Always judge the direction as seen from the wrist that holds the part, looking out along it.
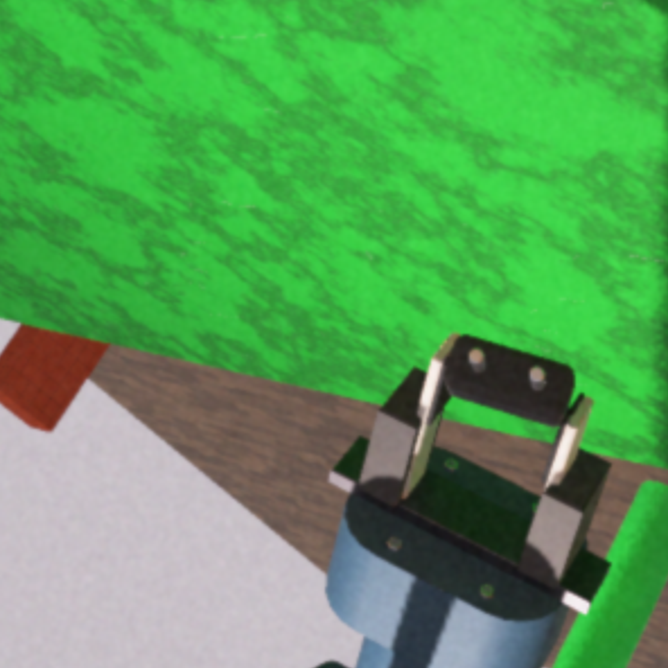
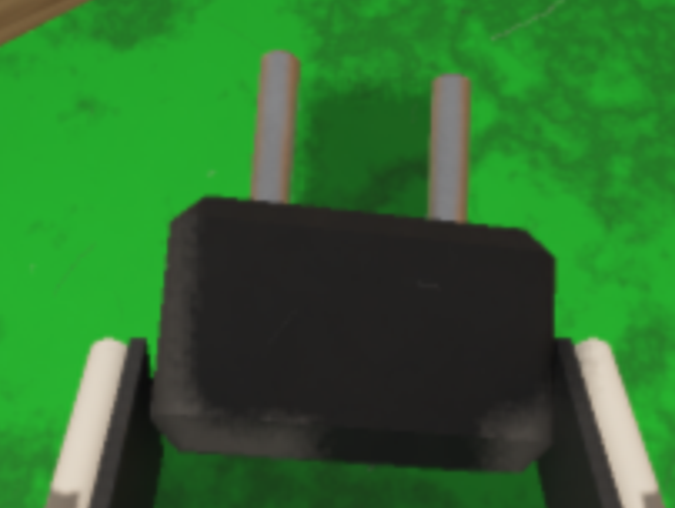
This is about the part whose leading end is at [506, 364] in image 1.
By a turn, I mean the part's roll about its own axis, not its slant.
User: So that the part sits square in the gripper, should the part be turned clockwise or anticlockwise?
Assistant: Anticlockwise
